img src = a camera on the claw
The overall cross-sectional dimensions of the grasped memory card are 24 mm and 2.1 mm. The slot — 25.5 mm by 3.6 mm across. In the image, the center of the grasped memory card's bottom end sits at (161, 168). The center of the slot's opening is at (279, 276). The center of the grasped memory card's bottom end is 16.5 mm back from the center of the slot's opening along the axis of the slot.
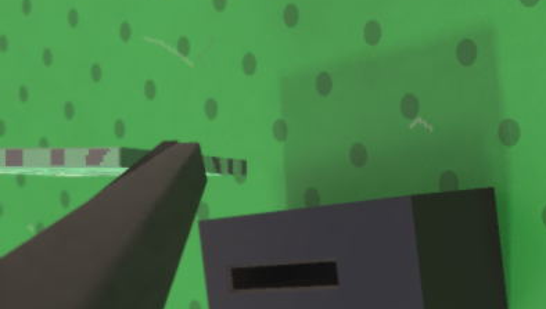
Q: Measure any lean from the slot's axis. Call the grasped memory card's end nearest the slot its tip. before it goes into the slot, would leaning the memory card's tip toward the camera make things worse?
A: no

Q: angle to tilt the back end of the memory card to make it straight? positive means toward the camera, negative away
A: -32°

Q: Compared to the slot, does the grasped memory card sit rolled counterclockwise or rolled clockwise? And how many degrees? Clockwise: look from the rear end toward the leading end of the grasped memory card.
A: 6 deg clockwise

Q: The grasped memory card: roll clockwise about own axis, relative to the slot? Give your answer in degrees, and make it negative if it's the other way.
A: 6

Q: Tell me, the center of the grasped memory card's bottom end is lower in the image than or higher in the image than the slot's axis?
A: Higher

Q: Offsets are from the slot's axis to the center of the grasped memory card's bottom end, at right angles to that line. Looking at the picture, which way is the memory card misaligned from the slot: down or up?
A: Up

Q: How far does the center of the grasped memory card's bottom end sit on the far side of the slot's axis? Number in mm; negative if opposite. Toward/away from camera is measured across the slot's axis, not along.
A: 0.7

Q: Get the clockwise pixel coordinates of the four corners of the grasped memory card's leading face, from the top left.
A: (76, 161), (247, 160), (247, 175), (76, 176)

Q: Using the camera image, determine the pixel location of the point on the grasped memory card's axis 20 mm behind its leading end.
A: (75, 162)

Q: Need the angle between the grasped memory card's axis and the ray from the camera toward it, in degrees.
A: 27

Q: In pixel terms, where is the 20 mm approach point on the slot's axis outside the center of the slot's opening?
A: (156, 298)

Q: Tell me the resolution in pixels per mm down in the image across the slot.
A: 6.5

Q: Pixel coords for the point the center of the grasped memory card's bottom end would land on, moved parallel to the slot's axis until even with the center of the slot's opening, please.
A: (262, 163)

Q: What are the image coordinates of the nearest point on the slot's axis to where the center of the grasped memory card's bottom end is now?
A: (179, 294)

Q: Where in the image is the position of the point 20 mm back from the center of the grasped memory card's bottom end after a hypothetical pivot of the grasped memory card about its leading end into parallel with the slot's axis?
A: (4, 175)
